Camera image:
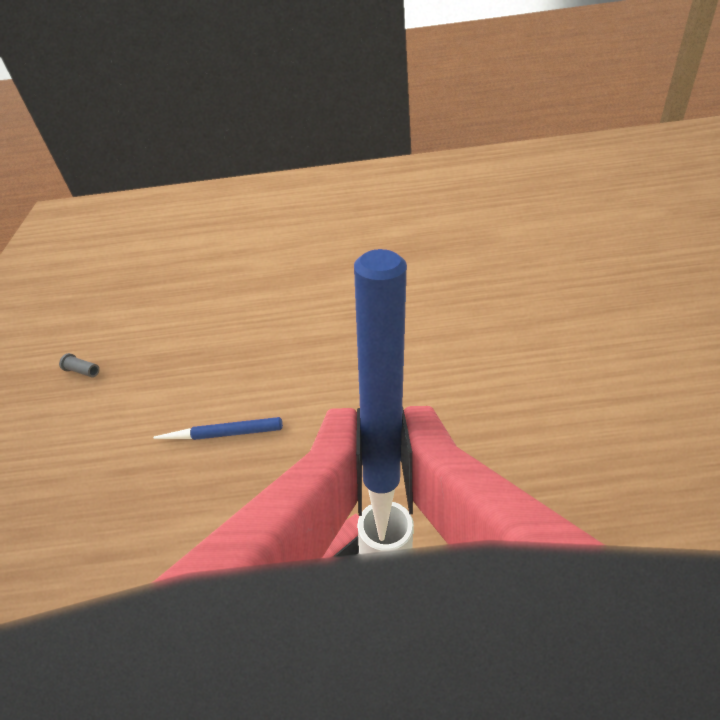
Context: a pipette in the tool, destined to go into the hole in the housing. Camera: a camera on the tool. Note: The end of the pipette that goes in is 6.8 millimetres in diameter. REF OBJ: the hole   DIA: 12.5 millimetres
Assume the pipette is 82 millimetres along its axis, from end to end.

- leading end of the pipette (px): (381, 538)
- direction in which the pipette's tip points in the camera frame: [0.01, 0.75, 0.66]
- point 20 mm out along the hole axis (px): (385, 481)
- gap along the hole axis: 11.0 mm

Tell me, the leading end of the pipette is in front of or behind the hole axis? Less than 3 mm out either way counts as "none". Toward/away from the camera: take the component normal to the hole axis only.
in front

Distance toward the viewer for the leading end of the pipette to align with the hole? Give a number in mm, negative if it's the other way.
-10.9

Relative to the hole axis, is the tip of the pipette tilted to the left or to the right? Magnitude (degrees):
0.0°

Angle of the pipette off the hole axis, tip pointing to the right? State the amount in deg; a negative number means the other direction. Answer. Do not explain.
0.0
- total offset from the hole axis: 11.0 mm
